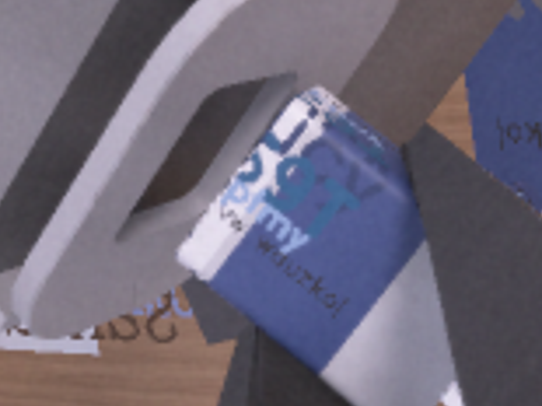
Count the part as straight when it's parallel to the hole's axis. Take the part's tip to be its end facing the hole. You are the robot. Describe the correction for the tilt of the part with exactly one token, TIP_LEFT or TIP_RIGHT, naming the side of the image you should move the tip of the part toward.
TIP_RIGHT
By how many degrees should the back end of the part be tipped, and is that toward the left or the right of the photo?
8.0°, toward the left.
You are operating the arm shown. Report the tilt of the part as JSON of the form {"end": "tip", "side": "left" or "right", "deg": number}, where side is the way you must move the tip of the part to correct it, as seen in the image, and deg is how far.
{"end": "tip", "side": "right", "deg": 8.0}
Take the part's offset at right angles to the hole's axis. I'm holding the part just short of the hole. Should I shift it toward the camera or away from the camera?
I should shift it toward the camera.
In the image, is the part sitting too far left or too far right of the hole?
Right
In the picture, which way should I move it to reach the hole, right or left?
left
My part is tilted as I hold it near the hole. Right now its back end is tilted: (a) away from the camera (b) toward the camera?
a
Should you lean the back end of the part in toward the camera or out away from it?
toward
